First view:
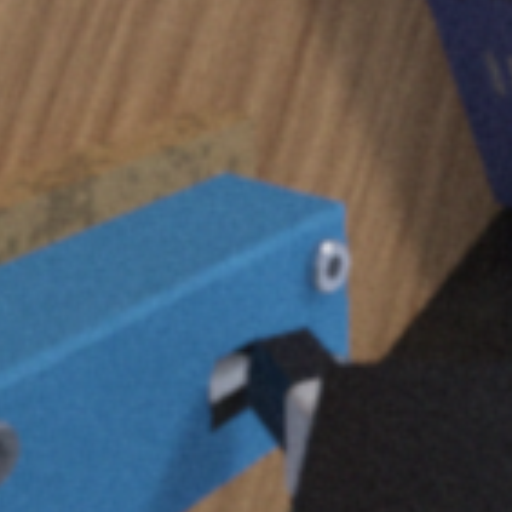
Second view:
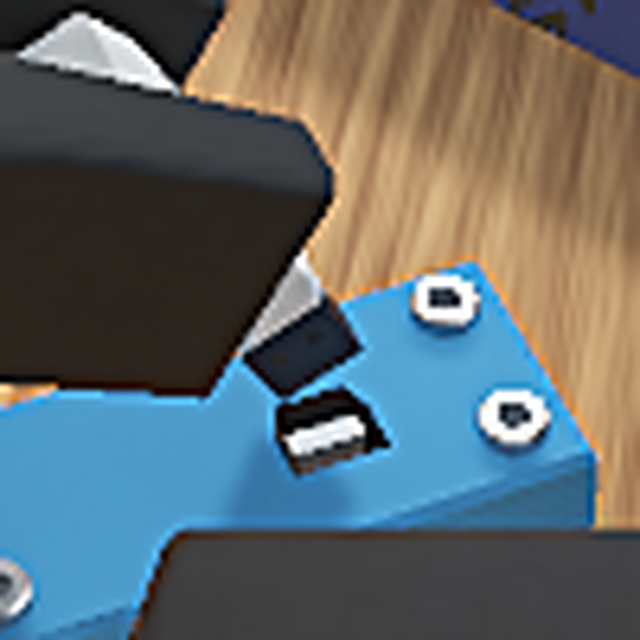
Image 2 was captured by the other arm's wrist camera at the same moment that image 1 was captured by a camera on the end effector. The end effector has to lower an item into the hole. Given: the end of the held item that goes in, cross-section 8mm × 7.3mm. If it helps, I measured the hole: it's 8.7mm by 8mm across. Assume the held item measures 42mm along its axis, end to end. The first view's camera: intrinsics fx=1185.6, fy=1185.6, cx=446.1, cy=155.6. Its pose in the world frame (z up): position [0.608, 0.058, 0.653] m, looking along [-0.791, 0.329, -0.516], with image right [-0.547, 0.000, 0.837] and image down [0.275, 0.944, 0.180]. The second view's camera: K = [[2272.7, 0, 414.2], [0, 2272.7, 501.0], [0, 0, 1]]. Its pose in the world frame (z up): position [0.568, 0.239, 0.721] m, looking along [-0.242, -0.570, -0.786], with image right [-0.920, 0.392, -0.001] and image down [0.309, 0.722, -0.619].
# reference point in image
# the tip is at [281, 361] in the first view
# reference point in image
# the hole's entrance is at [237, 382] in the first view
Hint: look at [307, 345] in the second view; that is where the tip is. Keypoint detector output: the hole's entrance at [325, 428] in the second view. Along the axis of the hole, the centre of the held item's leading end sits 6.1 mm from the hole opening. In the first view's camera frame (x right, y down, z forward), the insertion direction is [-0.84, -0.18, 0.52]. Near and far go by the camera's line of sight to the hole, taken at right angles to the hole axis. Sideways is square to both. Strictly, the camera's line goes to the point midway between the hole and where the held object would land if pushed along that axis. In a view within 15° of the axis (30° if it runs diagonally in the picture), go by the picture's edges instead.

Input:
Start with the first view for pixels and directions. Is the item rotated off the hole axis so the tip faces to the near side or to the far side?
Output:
far side
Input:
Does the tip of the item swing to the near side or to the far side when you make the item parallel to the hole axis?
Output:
near side
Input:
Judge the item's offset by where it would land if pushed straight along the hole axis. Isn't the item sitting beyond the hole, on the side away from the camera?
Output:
No
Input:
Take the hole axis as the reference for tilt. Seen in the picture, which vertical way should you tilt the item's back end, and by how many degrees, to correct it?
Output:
Up, 19.5°
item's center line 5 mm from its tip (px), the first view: [301, 386]
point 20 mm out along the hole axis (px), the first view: [390, 439]
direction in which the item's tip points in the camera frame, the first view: [-0.52, -0.37, 0.77]
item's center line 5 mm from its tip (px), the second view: [283, 319]
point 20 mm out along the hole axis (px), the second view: [317, 262]
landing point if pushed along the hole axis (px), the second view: [310, 392]
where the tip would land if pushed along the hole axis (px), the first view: [237, 346]
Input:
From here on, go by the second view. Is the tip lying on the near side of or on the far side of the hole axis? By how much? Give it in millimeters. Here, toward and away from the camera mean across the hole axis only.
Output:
far side, 4.1 mm
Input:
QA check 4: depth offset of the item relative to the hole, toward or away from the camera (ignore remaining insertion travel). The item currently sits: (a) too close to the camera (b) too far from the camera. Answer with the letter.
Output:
b
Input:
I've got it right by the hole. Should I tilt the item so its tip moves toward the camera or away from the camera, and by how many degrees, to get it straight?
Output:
Tip toward the camera, 14.2°
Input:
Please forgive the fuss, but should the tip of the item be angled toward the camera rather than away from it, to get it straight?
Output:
Yes
